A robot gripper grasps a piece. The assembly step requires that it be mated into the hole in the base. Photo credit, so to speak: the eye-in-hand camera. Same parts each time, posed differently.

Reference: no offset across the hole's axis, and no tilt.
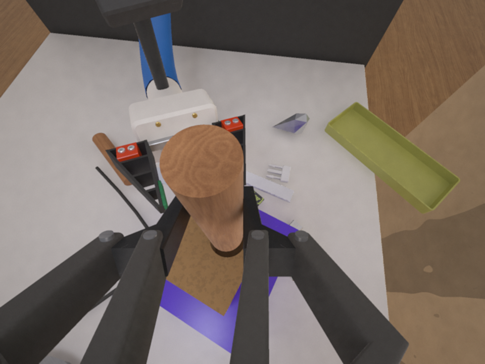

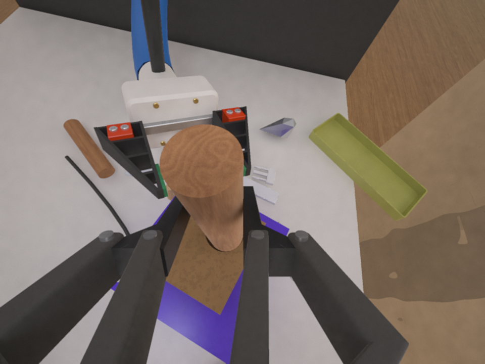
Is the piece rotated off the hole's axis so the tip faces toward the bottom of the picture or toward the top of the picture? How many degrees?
2° up
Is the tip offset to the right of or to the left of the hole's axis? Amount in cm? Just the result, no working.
0.13 cm right
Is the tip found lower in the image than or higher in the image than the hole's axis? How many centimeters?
0.28 cm lower
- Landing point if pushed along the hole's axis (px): (226, 235)

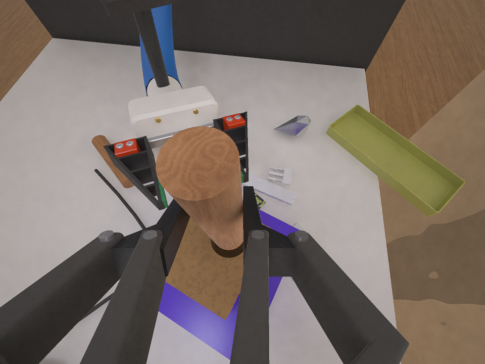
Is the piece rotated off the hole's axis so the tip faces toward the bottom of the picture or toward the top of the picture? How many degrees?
3° up
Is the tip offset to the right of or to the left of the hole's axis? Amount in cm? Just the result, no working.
0.01 cm right
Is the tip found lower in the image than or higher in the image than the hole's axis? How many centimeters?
0.23 cm higher
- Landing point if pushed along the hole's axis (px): (229, 235)

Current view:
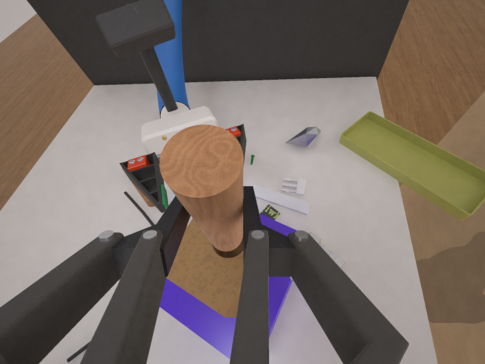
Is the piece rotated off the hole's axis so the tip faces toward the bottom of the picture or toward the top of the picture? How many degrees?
7° up
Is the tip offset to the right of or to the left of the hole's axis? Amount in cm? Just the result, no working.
0.18 cm right
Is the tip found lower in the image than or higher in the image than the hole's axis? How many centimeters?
0.22 cm lower
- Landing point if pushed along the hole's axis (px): (231, 241)
